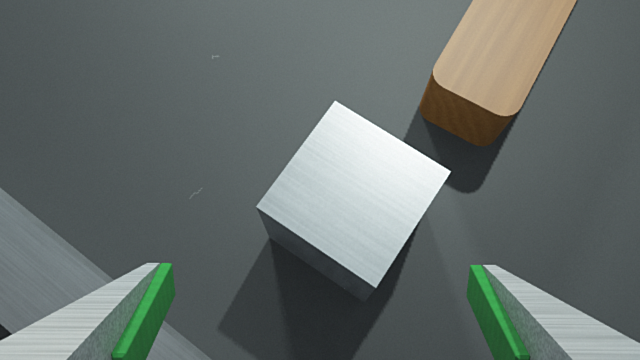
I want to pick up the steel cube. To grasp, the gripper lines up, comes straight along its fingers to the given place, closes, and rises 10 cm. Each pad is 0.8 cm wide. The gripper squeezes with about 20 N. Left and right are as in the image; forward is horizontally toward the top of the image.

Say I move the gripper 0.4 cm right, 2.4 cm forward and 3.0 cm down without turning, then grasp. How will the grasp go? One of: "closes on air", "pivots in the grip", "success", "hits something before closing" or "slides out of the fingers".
success
